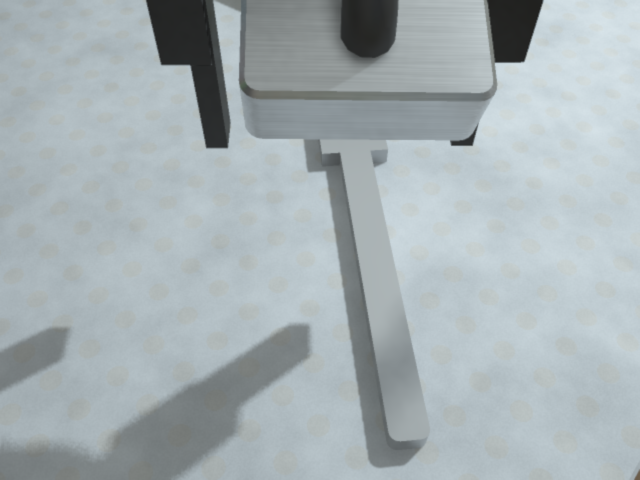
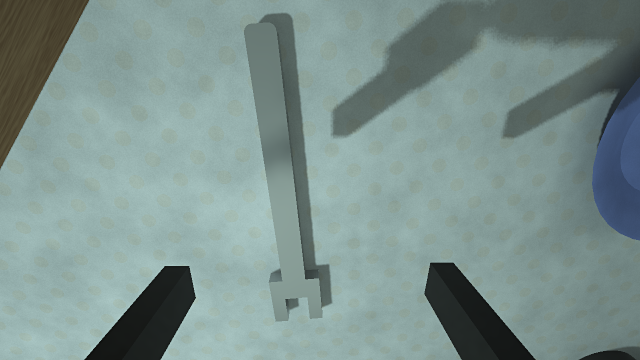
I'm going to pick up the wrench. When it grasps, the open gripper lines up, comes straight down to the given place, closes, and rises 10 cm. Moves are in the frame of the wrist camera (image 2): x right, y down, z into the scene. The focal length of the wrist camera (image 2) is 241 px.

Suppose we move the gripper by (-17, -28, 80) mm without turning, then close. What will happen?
It's held firmly, and lifts cleanly.
